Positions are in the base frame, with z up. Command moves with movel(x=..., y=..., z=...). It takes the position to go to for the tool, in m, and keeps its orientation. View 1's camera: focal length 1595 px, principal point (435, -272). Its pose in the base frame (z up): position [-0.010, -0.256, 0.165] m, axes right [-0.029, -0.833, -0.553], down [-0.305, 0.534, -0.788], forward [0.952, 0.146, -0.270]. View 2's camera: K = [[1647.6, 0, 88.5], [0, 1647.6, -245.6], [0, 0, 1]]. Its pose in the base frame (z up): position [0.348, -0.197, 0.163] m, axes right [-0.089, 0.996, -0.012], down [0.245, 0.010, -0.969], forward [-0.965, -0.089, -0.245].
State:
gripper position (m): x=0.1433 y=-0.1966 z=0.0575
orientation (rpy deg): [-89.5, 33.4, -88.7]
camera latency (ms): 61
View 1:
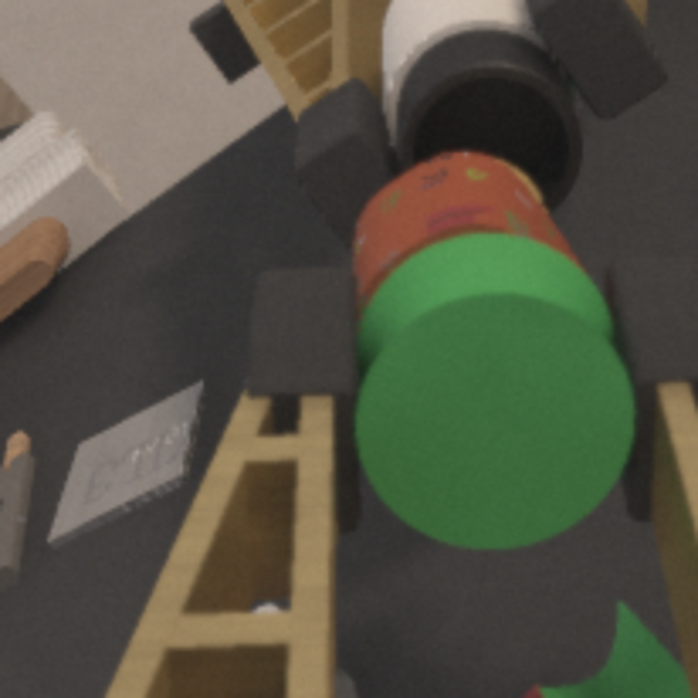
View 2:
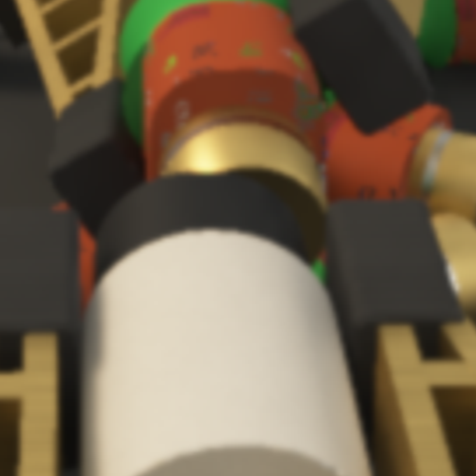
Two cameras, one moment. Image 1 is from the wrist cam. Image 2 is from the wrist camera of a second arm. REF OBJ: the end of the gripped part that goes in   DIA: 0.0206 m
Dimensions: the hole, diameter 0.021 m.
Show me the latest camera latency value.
61 ms
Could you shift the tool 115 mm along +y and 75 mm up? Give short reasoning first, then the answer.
Now at x=0.1433 y=-0.1966 z=0.0575
Move by x=0.0000 y=0.1150 z=0.0750
x: 0.1433 + 0.0000 = 0.1433
y: -0.1966 + 0.1150 = -0.0816
z: 0.0575 + 0.0750 = 0.1325
=> movel(x=0.1433, y=-0.0816, z=0.1325)
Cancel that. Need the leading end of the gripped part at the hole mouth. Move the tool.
movel(x=0.1527, y=-0.2023, z=0.0597)
